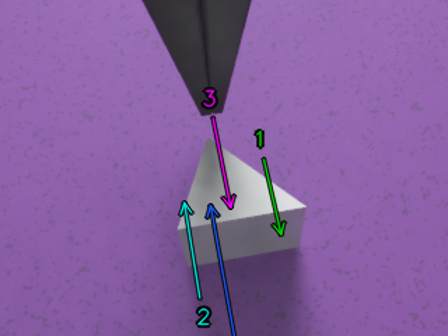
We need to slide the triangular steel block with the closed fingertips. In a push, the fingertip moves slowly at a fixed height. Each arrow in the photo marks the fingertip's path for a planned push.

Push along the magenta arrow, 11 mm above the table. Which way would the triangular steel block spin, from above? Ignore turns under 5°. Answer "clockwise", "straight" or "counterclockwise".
counterclockwise
